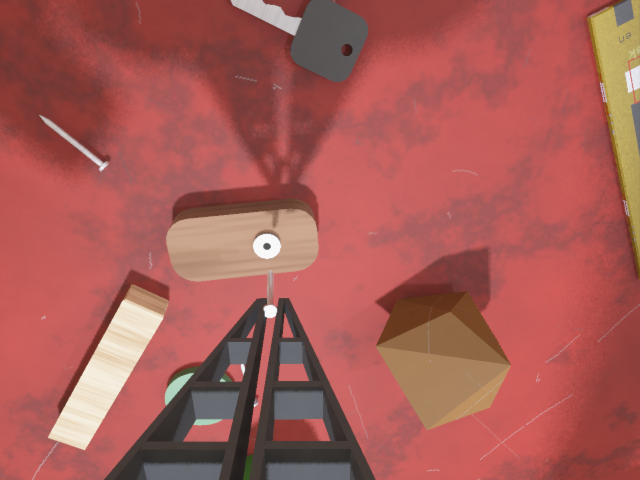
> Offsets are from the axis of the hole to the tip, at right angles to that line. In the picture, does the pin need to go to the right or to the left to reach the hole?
It needs to go to the left.
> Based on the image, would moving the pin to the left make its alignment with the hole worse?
No
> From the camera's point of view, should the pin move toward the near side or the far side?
Toward the near side.
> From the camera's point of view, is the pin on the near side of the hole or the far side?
The far side.
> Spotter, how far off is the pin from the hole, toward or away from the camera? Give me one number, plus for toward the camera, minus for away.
-2.6 mm
